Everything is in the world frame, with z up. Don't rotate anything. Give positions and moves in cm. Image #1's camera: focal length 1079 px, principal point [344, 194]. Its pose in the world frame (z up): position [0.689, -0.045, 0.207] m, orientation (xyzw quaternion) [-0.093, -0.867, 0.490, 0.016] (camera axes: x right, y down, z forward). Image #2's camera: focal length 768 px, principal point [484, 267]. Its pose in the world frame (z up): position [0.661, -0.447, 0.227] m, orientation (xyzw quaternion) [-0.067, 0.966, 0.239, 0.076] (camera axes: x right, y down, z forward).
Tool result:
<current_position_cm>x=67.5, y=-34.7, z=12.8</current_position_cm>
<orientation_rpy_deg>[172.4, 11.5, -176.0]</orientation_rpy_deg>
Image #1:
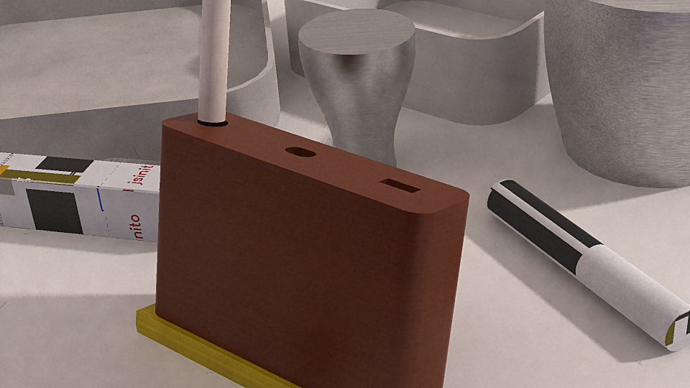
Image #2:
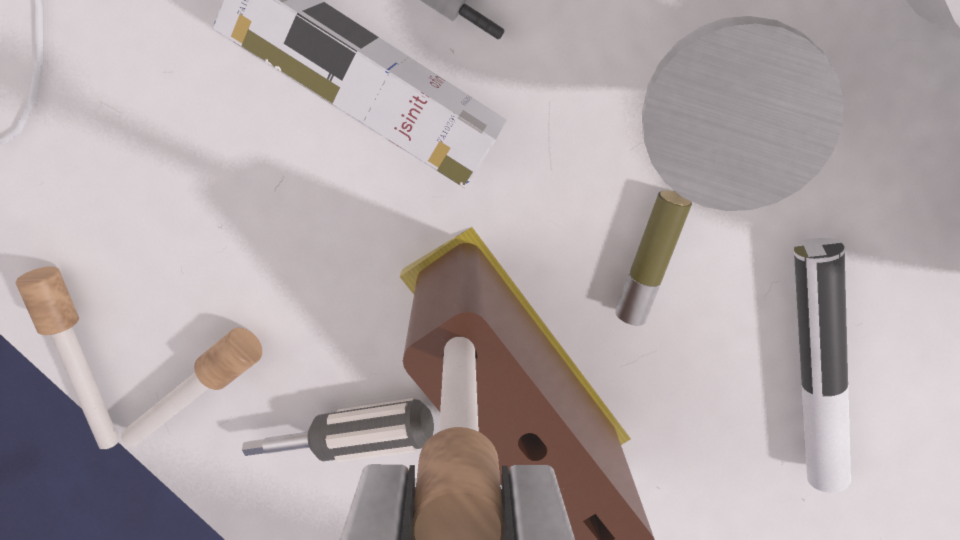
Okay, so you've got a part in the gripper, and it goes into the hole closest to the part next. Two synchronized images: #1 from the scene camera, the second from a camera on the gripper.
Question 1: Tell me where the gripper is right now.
x=67.5, y=-34.7, z=12.8

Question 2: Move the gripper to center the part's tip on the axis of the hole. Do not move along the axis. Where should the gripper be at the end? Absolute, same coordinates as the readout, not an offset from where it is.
x=67.5, y=-34.5, z=12.8
